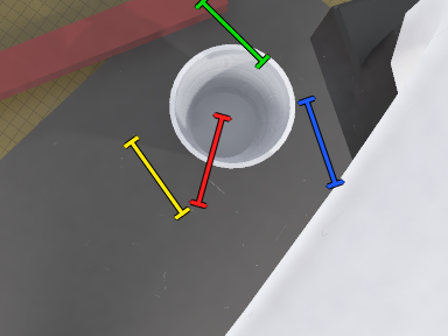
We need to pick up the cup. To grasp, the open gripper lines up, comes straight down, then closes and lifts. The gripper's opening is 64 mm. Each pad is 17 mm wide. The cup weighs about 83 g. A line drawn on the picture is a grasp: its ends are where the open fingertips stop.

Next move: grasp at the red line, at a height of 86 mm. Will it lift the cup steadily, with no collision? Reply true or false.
true
